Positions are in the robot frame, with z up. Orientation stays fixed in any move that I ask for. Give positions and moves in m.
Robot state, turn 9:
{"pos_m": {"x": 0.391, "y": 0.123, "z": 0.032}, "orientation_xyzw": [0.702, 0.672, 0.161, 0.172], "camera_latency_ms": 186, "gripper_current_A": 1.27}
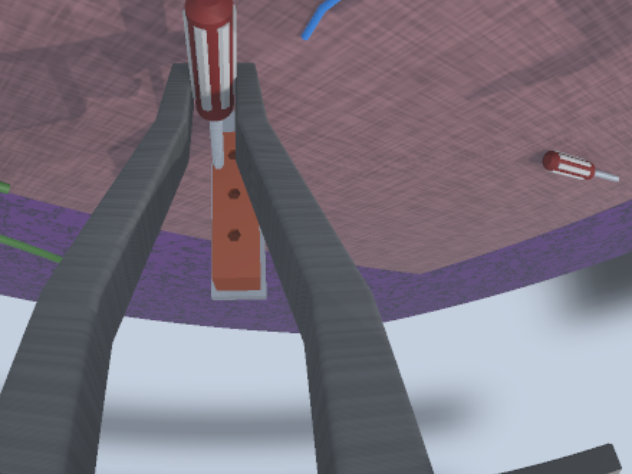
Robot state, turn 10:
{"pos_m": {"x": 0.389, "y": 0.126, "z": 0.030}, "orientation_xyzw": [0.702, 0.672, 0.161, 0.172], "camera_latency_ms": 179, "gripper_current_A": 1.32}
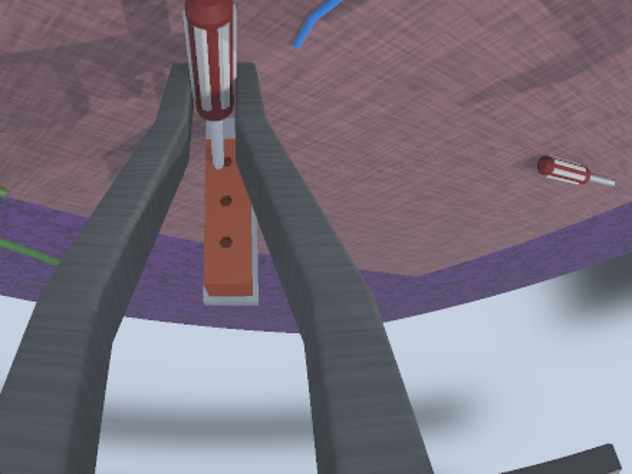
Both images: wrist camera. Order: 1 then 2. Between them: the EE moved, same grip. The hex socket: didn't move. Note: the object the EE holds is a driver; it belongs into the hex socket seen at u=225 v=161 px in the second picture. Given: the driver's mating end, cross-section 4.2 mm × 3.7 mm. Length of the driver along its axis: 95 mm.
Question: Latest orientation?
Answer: [0.702, 0.672, 0.161, 0.172]
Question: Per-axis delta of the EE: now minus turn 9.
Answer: {"x": -0.002, "y": 0.003, "z": -0.002}
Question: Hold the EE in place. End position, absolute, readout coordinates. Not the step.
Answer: {"x": 0.389, "y": 0.126, "z": 0.030}
